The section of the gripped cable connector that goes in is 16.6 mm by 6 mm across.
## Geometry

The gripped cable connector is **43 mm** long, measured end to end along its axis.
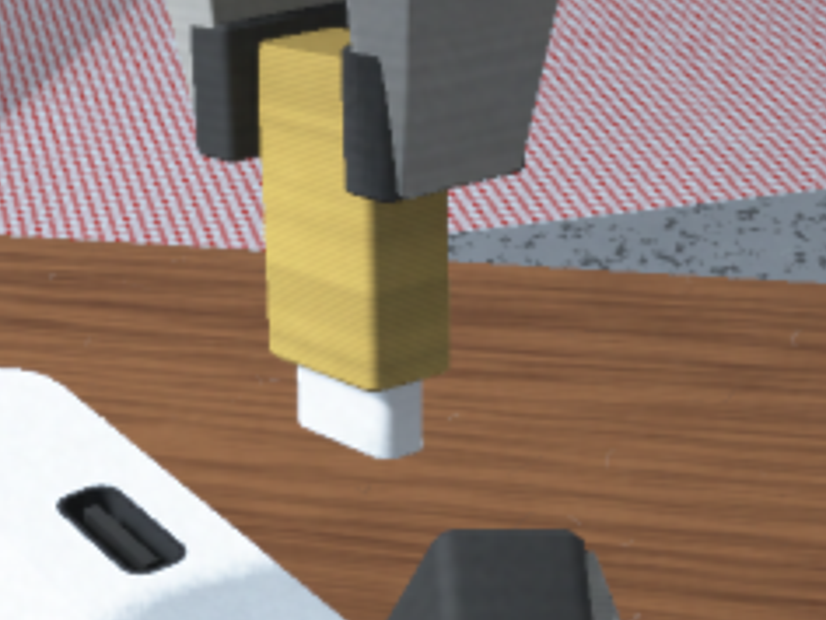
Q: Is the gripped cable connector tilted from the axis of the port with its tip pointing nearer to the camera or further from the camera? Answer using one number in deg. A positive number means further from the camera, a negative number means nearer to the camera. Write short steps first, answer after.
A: If it were straight, the gripped cable connector would be seen about 58° from end-on
It's seen about 70° from end-on
Its top leans 70 - 58 = 12° further from the camera, so its tip points nearer to the camera
=> -12
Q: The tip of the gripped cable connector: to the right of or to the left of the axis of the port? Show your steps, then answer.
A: Tip at (360, 436), port at (120, 528)
Gap along the axis ≈ 7.1 mm
Pushed straight in, it lands at (359, 489)
Its miss has a component of 239.5 px to the right
Scale that way ≈ 8.96 px/mm
Offset = 239.5 / 8.96 = 26.7 mm
=> Right
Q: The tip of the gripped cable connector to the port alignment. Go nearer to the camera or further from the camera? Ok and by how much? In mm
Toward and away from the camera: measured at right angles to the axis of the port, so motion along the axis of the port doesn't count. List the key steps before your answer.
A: Tip at (360, 436), port at (120, 528)
Gap along the axis ≈ 7.1 mm
Pushed straight in, it lands at (359, 489)
Its miss has a component of 35.5 px further from the camera
Scale that way ≈ 4.98 px/mm
Offset = 35.5 / 4.98 = 7.1 mm
=> Nearer, 7.1 mm
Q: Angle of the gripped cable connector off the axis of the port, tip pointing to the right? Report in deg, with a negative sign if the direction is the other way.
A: 2
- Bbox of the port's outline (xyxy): [55, 484, 187, 575]
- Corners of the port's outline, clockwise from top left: (55, 502), (106, 484), (187, 555), (135, 575)
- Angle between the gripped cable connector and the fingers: 0°
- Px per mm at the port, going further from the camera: 5.1
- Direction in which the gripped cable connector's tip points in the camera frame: [0.09, 0.93, 0.36]
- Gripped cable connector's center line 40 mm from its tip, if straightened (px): (366, 99)
